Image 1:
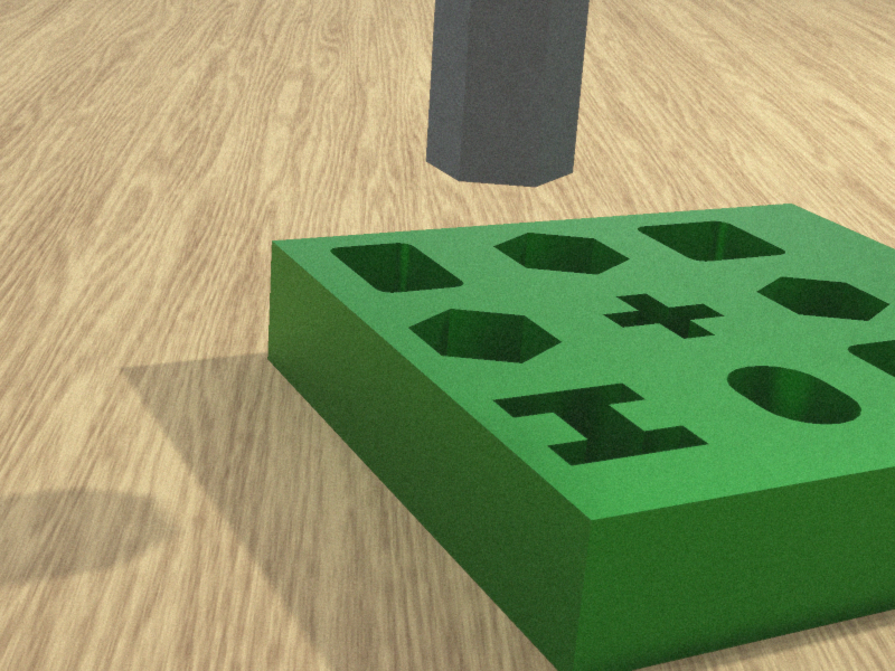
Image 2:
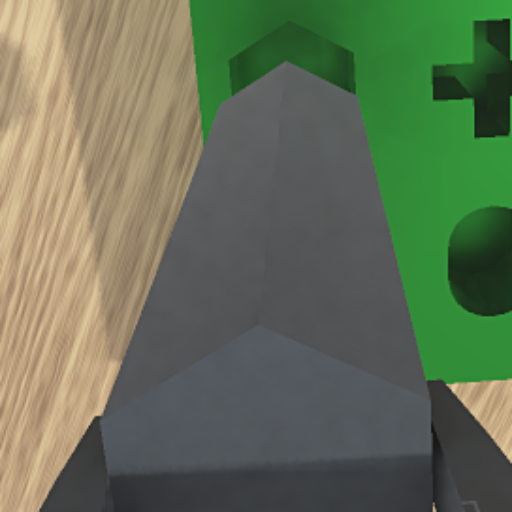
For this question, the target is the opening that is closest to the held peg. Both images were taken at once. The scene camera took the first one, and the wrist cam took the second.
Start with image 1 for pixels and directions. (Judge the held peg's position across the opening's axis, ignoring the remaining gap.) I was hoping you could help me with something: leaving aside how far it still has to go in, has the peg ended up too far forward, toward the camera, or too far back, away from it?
forward
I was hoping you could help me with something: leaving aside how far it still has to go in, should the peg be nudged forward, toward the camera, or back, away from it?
back
